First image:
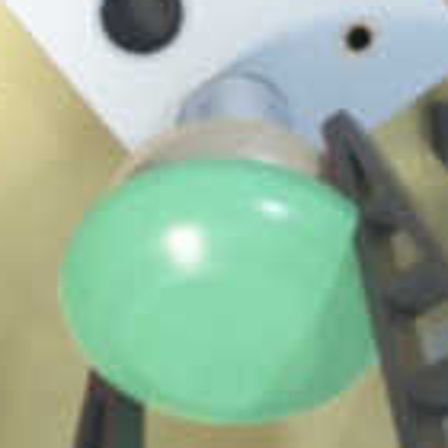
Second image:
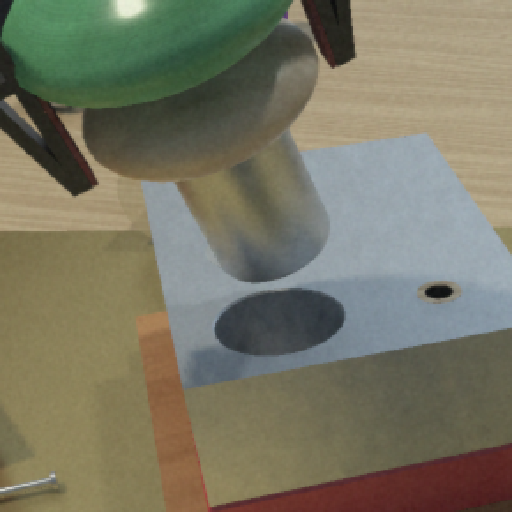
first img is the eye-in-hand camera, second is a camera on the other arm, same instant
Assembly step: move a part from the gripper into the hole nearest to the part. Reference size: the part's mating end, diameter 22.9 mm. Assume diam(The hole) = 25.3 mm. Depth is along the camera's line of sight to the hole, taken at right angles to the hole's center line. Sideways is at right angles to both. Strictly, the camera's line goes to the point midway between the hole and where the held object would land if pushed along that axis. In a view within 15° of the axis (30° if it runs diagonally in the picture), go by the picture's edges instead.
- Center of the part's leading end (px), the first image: [236, 124]
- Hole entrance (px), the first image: [235, 131]
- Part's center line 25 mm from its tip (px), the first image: [232, 197]
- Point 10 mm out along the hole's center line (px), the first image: [240, 145]
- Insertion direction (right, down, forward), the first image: [-0.04, -0.32, 0.95]
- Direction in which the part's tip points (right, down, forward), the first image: [0.11, -0.55, 0.83]
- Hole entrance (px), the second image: [279, 320]
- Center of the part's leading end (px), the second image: [276, 244]
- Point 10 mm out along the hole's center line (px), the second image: [271, 275]
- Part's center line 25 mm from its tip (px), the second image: [222, 137]
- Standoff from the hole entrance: 13.5 mm
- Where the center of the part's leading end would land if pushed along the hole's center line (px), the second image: [286, 305]
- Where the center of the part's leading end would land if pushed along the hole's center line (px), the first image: [229, 106]
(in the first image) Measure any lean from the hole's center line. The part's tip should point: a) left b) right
a
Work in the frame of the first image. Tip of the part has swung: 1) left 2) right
2
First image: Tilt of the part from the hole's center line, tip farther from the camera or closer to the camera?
Closer
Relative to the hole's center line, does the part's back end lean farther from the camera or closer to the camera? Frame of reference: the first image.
Farther
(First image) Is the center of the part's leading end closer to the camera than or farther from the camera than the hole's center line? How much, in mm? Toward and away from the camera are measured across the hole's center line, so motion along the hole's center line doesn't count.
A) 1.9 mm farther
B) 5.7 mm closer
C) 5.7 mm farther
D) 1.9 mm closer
B
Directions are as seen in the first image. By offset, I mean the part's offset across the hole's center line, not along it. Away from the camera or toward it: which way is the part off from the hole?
toward
